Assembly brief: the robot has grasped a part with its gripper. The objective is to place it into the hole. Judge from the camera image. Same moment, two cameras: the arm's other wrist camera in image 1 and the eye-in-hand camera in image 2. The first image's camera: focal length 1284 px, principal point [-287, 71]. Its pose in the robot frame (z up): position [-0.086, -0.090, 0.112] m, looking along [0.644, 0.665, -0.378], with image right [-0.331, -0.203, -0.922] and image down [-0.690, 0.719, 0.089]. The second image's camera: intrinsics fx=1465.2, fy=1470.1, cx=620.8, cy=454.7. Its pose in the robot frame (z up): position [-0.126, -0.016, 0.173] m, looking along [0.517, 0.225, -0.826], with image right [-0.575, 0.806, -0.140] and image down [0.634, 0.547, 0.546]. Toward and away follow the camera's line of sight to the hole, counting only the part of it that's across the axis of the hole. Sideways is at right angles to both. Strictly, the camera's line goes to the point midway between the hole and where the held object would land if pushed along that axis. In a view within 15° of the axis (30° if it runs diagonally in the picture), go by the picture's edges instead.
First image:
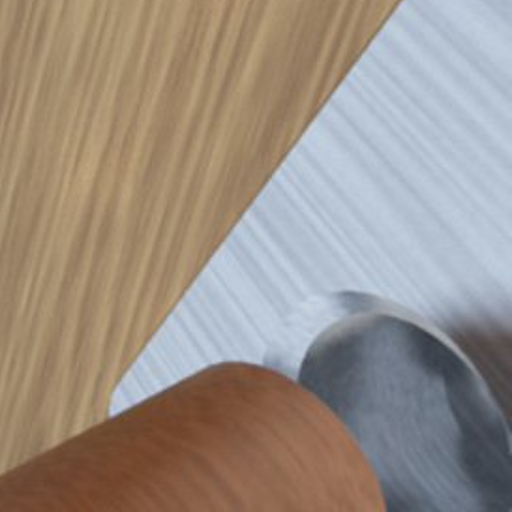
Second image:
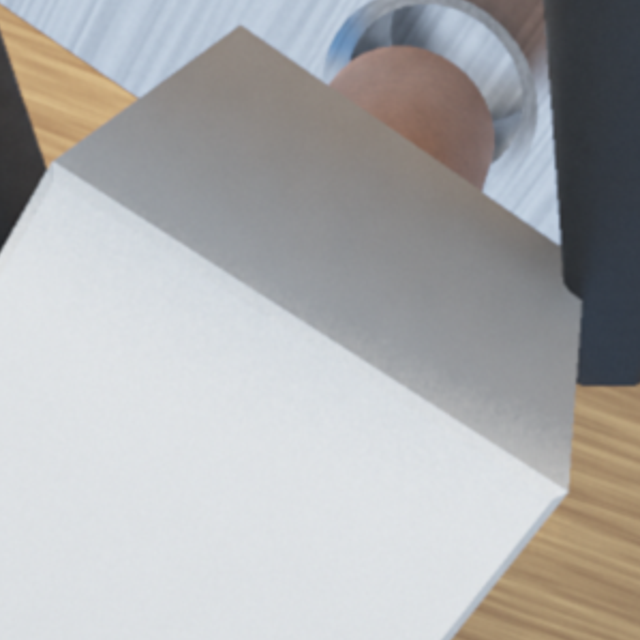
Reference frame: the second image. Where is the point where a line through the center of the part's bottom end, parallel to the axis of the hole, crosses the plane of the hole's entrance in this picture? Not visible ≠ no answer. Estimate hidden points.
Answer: [429, 101]
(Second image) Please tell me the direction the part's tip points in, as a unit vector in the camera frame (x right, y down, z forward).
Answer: [0.00, -0.43, 0.90]
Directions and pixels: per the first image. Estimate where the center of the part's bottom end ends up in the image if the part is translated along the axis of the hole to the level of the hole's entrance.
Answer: [375, 442]
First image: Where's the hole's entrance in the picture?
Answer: [376, 443]
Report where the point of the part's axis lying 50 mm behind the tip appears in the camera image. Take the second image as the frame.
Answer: [309, 312]
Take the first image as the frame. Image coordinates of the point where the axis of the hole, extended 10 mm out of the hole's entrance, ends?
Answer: [273, 471]
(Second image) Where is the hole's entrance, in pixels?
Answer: [429, 101]
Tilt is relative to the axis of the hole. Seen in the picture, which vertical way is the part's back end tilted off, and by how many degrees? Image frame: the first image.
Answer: Down, 11°
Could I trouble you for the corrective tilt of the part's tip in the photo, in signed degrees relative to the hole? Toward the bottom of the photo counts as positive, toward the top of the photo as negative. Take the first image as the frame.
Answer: +11°
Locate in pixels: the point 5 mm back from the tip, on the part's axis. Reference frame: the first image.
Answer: [245, 493]
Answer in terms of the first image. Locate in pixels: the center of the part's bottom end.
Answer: [291, 465]
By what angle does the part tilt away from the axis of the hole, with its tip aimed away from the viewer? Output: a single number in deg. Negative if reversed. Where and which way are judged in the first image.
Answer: 2
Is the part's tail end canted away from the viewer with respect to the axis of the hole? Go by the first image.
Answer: No
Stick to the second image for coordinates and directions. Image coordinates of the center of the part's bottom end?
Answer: [408, 131]
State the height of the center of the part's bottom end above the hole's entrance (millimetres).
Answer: 8.2 mm
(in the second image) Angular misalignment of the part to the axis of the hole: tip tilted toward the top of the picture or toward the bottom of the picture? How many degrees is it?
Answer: Down, 8°
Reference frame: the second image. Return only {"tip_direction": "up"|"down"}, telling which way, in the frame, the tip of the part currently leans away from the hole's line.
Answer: {"tip_direction": "down"}
